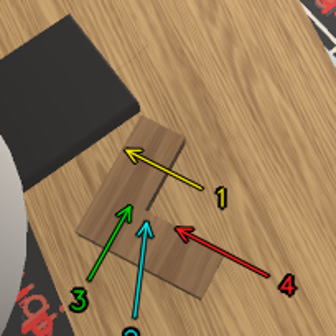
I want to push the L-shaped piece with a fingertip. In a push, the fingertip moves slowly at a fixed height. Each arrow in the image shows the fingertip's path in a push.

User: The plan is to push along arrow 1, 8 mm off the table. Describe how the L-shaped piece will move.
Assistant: It slides, and turns counterclockwise by about 40° (seen from above).
